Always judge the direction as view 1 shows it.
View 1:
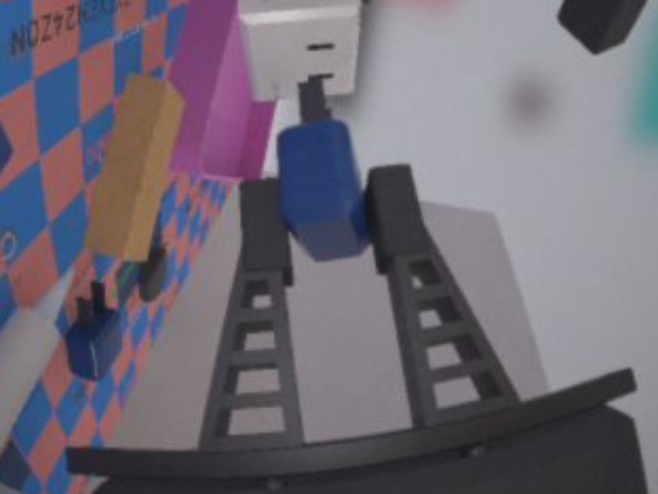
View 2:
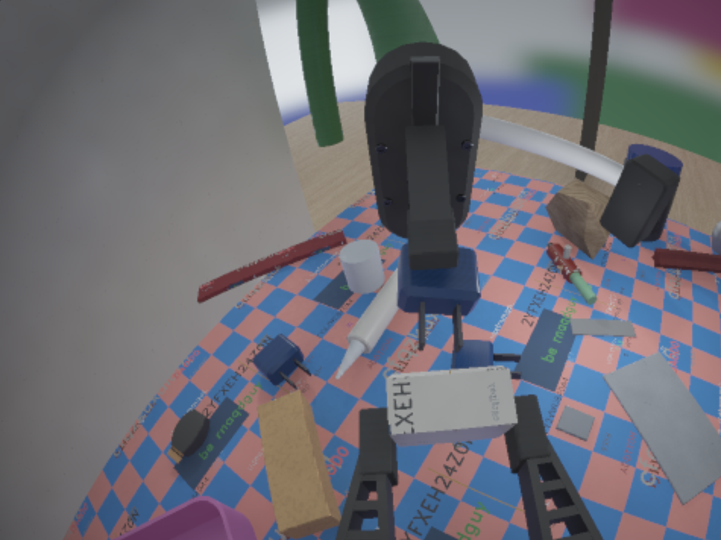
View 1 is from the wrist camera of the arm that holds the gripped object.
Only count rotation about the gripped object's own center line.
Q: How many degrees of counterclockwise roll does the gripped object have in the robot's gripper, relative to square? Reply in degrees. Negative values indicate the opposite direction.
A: 11
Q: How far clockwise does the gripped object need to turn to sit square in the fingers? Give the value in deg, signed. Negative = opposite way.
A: 11
